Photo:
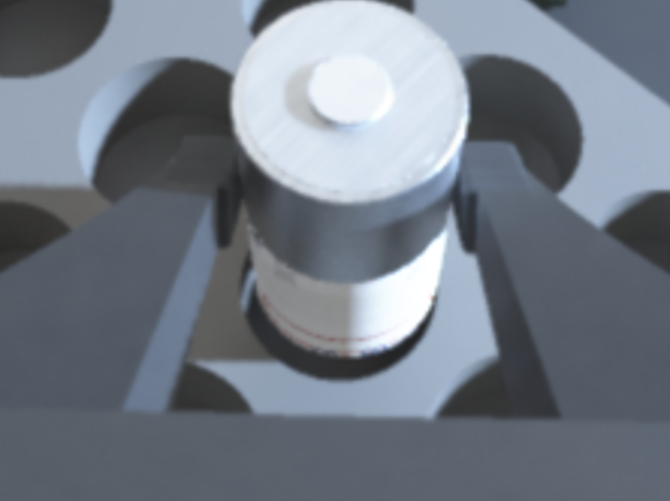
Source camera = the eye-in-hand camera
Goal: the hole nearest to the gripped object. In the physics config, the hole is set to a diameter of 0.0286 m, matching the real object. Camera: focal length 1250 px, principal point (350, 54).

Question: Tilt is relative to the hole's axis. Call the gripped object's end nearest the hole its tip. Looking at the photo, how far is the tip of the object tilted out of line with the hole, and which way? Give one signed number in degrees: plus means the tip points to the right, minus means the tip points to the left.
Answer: 2°

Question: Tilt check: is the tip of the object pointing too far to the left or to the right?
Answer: right

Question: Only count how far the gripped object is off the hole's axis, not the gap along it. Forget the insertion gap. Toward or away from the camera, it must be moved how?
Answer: Toward the camera

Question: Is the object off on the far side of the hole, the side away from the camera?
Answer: Yes

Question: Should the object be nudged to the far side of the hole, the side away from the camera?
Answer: No

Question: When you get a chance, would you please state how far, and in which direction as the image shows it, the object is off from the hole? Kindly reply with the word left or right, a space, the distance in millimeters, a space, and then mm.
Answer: right 0.7 mm
